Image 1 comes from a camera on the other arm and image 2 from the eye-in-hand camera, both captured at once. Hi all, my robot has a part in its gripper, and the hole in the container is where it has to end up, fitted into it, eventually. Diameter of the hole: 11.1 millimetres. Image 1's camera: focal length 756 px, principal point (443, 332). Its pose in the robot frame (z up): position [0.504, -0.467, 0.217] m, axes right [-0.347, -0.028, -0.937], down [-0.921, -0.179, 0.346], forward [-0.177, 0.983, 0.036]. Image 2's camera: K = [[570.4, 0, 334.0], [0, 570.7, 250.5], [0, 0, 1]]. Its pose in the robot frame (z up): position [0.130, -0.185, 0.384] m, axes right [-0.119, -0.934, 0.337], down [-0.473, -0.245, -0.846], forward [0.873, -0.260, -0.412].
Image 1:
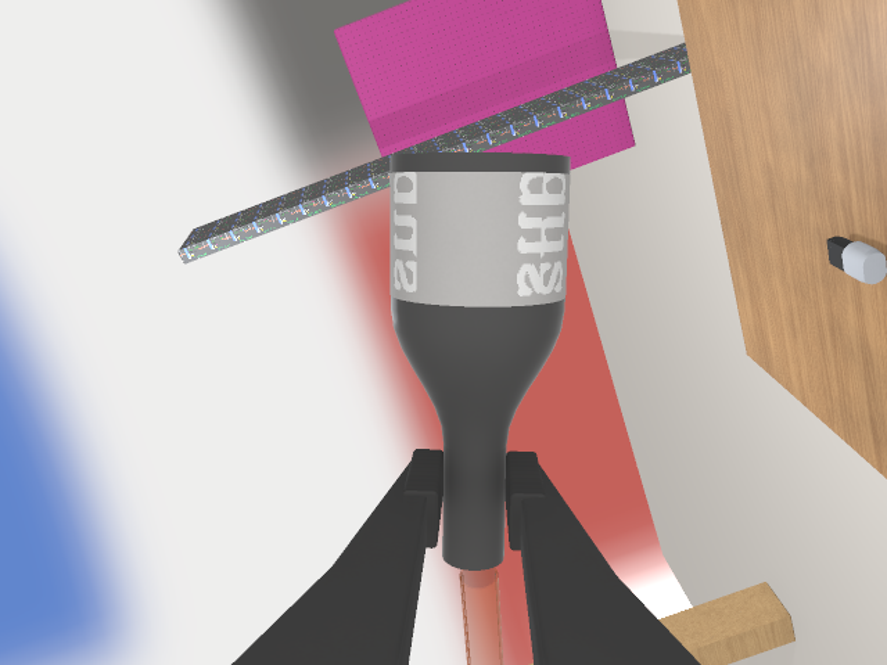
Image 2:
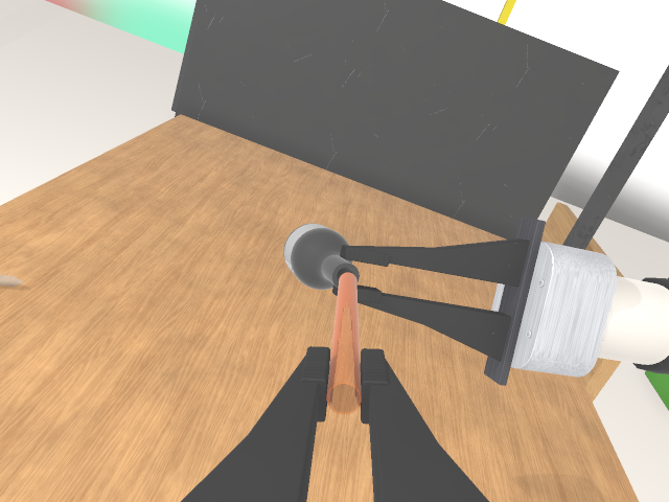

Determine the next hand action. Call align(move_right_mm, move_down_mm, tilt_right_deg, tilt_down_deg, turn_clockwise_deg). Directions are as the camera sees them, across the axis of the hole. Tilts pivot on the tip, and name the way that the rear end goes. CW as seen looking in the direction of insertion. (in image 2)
align(0.2, -1.6, 15, -1, 0)
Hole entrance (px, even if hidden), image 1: (473, 555)
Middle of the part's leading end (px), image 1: (478, 575)
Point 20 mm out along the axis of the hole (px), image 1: (471, 625)
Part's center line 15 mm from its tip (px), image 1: (481, 617)
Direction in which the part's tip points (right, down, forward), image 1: [-0.08, -0.91, -0.42]
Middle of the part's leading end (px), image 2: (347, 281)
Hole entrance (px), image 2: (345, 276)
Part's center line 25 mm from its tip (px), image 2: (347, 291)
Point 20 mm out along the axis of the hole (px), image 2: (355, 283)
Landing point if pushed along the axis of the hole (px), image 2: (345, 279)
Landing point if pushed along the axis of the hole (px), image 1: (479, 556)
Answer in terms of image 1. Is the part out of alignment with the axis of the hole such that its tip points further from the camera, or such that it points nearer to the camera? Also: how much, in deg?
Nearer, 15 deg
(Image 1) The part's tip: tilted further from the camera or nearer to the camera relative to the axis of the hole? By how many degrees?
Nearer, 15 deg
